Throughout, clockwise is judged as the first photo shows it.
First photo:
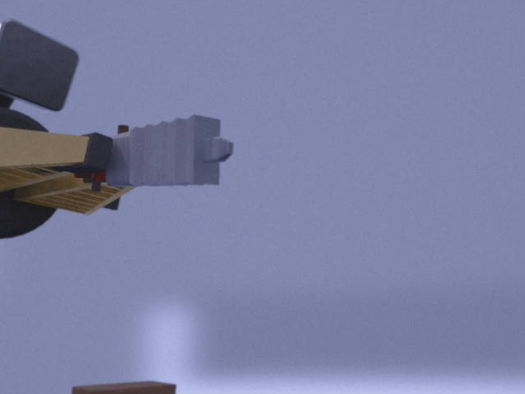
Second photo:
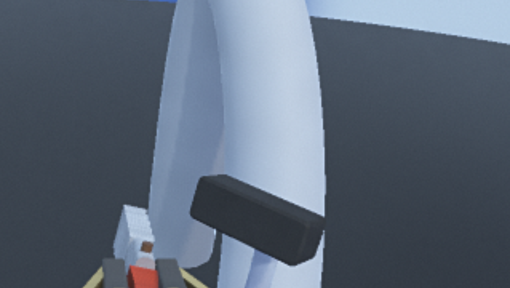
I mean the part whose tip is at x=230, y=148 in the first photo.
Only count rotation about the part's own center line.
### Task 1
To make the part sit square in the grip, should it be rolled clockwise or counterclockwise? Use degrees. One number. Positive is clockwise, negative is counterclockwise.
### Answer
+12
